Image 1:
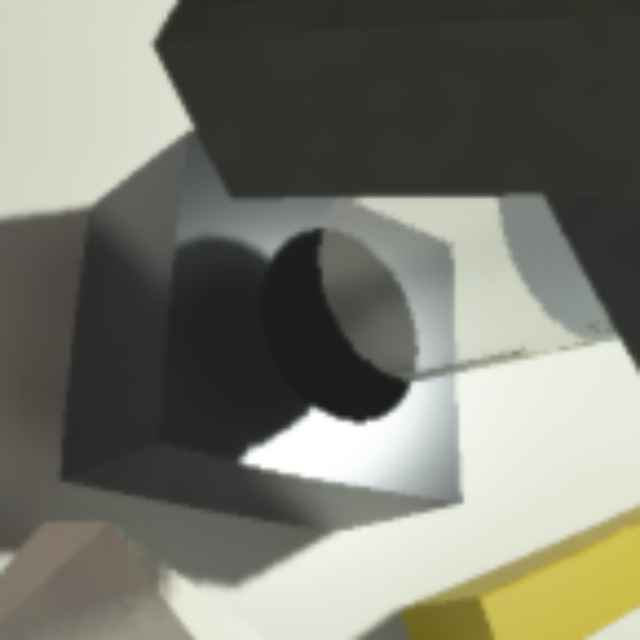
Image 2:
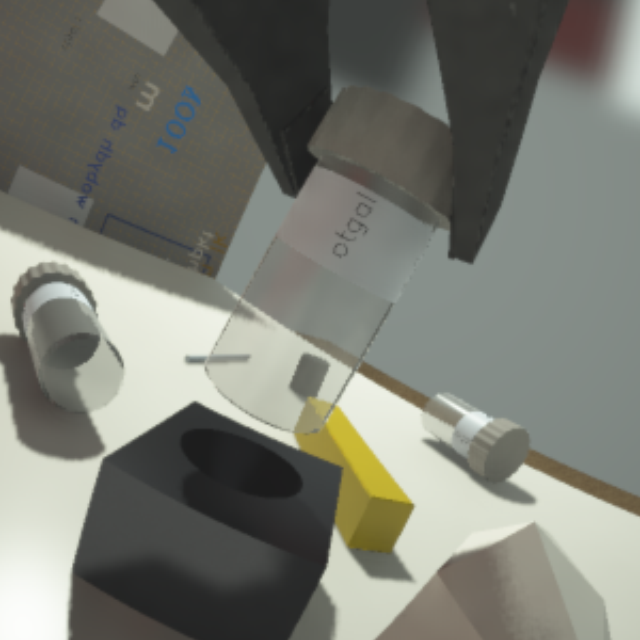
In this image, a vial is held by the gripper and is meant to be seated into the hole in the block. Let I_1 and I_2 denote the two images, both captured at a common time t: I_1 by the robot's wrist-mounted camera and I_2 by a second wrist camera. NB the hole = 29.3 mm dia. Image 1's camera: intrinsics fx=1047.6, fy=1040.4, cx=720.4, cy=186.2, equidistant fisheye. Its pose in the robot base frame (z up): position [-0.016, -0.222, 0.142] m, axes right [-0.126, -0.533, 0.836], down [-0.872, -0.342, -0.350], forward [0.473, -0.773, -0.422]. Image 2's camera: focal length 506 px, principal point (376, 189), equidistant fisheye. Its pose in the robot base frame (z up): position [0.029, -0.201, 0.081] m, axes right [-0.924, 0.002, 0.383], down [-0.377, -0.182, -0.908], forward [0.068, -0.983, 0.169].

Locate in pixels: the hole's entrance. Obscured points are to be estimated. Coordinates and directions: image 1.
(343, 324)

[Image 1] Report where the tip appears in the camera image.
(403, 274)

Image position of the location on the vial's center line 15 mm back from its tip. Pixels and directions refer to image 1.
(482, 250)

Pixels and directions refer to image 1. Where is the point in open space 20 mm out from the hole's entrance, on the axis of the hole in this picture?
(438, 283)

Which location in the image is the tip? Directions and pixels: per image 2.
(262, 397)

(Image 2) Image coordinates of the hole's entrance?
(242, 461)

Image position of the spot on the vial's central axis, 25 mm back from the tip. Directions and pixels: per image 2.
(319, 297)

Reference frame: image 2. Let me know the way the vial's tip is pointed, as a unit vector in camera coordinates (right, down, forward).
[-0.49, 0.86, -0.13]

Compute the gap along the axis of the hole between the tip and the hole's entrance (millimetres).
17.7

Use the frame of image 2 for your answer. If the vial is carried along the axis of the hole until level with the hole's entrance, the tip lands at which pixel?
(234, 466)

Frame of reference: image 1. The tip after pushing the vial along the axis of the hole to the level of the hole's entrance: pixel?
(321, 312)

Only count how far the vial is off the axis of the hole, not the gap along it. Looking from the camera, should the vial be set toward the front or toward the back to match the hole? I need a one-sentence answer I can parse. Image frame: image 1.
It should be set toward the back.

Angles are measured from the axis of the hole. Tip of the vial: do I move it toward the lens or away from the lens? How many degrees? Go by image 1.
Toward the lens, 5°

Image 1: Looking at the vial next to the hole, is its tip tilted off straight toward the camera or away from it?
Its tip is tilted off away from the camera.

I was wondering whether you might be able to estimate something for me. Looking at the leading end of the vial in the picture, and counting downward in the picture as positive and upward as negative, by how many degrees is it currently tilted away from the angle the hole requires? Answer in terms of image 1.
-5°

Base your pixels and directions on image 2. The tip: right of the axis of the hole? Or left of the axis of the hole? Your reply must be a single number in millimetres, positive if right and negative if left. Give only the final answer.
-1.2
